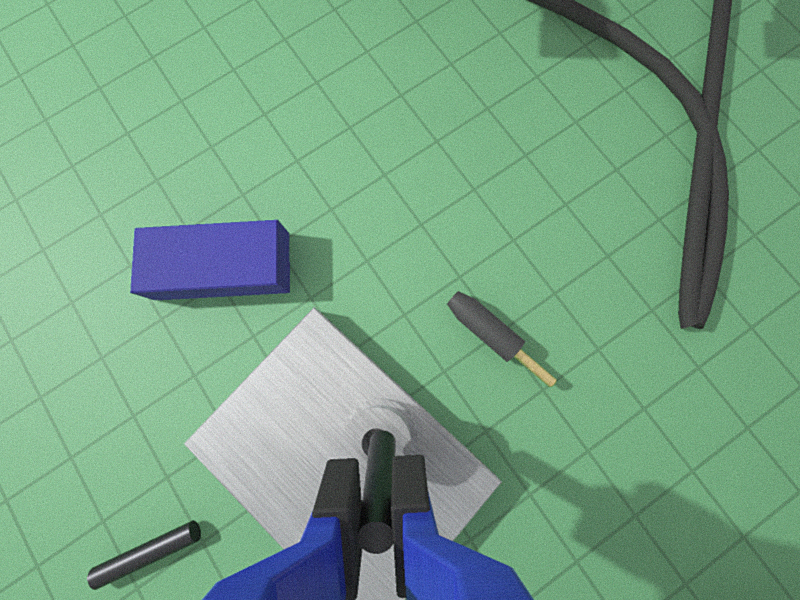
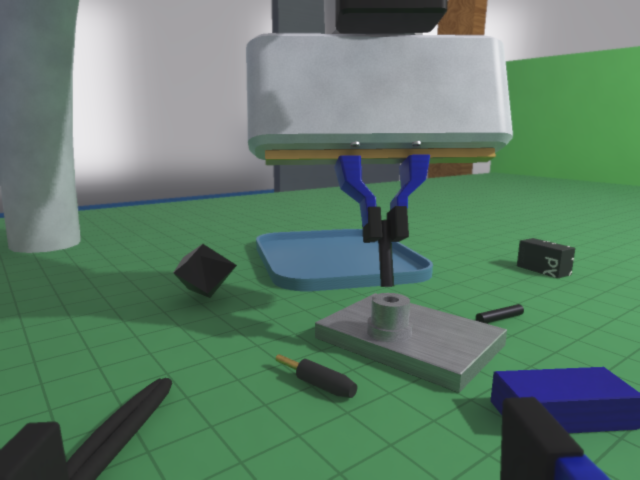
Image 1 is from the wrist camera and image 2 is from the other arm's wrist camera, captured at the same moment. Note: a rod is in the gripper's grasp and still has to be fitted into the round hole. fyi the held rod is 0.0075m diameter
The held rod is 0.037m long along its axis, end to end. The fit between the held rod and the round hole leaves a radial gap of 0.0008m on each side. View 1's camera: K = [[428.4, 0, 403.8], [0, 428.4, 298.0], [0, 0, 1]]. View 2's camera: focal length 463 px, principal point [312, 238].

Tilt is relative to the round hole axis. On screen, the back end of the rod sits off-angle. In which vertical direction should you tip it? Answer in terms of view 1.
Up
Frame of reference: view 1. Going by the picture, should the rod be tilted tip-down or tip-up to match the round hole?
tip-down
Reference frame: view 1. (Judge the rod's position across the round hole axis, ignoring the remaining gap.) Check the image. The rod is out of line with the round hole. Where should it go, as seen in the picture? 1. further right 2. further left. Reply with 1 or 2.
2
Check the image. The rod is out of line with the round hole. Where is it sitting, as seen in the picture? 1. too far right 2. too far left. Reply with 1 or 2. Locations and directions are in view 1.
1
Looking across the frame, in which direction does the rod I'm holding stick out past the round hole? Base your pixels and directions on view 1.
To the right.
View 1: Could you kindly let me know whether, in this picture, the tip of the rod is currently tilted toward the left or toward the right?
The tip is tilted toward the left.
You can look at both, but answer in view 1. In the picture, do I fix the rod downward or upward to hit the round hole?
Fix it downward in the picture.
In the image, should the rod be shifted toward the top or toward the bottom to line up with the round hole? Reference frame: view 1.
Toward the bottom
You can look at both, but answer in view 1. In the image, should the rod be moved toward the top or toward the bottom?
Bottom
